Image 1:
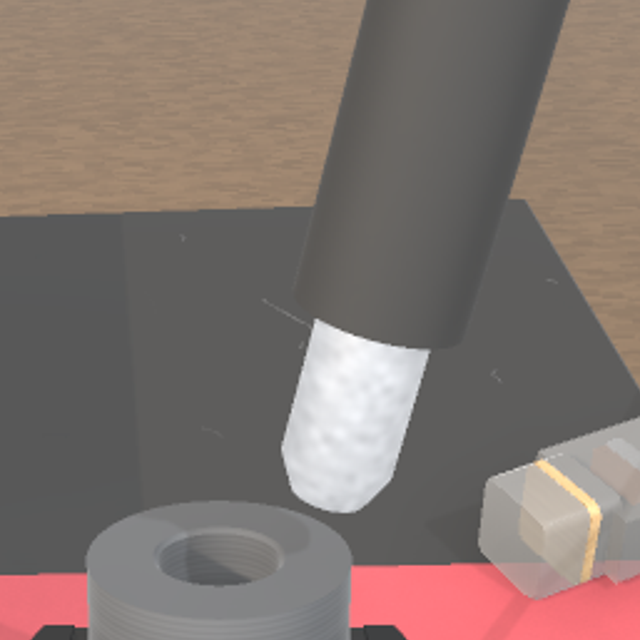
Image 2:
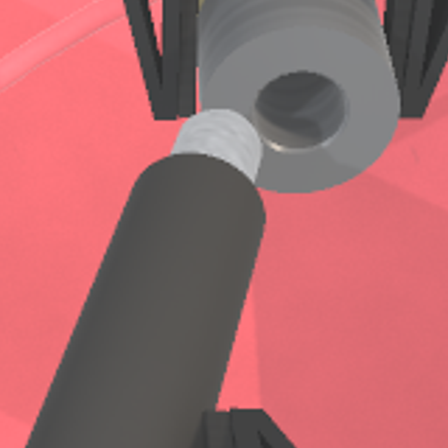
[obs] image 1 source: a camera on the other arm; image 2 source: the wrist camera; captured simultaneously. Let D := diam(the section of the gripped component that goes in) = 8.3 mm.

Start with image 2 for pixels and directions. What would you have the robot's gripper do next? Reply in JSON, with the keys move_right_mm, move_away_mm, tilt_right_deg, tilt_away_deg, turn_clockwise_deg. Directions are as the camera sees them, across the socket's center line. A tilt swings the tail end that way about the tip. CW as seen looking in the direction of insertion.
{"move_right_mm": 7.8, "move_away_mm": 2.4, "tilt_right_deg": 12, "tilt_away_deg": 6, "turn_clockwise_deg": 0}
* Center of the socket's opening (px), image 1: (219, 555)
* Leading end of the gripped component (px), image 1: (328, 492)
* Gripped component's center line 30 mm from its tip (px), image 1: (439, 98)
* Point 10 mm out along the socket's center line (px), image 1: (219, 432)
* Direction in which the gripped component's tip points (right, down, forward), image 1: [-0.22, 0.89, 0.39]
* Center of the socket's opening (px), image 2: (300, 112)
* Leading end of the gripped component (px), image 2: (223, 134)
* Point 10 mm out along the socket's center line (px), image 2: (309, 169)
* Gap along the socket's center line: 6 mm
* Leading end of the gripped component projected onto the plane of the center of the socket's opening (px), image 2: (220, 102)
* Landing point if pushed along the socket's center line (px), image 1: (326, 562)
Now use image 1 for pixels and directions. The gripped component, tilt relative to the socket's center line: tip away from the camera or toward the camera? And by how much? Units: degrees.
Away, 4°
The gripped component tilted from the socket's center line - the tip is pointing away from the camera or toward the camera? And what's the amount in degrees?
Away, 4°
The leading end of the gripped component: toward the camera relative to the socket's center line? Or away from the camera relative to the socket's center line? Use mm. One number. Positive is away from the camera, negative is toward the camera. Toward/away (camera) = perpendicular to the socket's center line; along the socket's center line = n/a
-1
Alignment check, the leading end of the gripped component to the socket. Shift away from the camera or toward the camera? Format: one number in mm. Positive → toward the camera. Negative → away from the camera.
-1
